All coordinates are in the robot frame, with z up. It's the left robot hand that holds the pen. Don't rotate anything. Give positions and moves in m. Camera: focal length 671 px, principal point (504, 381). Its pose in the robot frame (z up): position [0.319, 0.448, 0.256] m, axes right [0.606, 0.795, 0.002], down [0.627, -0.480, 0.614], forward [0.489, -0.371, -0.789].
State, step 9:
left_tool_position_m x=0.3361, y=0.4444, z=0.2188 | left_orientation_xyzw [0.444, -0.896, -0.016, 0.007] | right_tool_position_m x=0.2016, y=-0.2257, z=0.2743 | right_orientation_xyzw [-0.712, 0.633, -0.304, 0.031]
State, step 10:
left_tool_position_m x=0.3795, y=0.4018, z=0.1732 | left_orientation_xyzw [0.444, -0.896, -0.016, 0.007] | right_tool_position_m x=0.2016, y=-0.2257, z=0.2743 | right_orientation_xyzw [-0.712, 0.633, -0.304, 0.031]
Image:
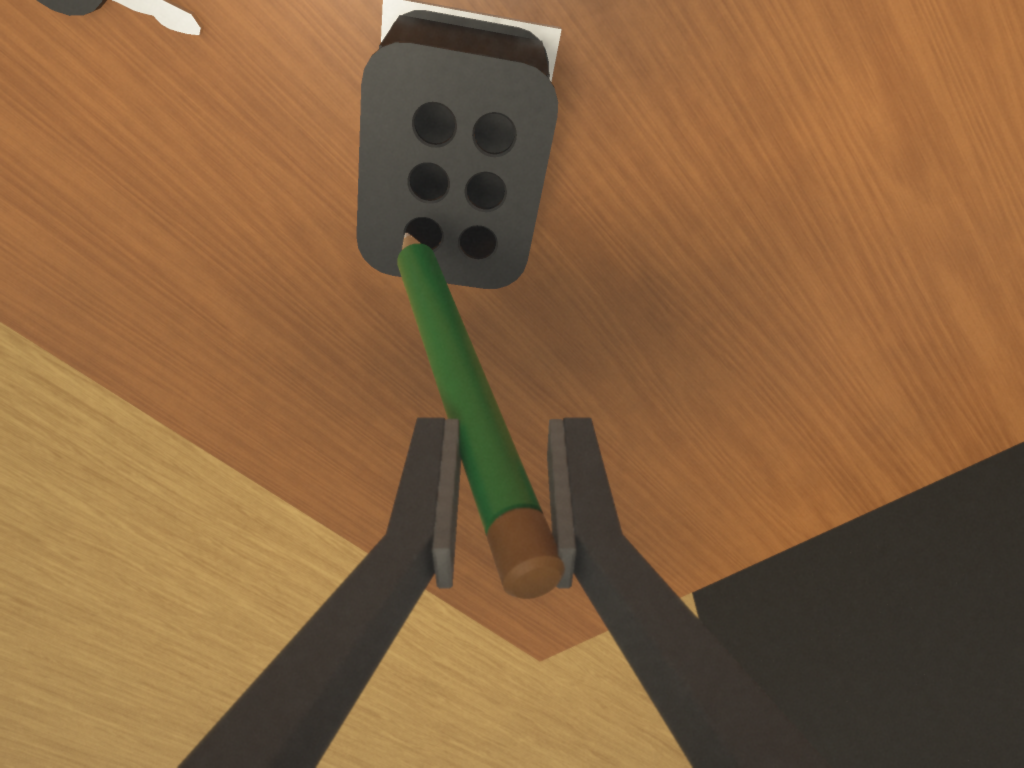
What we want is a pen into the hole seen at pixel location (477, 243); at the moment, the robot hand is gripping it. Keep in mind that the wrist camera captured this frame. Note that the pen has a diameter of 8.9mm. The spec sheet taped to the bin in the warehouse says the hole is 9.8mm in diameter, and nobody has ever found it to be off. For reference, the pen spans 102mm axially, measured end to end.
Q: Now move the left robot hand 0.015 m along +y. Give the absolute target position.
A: x=0.3795, y=0.4168, z=0.1732
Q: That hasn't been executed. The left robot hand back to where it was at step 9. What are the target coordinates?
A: x=0.3361, y=0.4444, z=0.2188
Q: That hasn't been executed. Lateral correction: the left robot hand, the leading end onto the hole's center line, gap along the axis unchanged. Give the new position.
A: x=0.3973, y=0.4095, z=0.1732
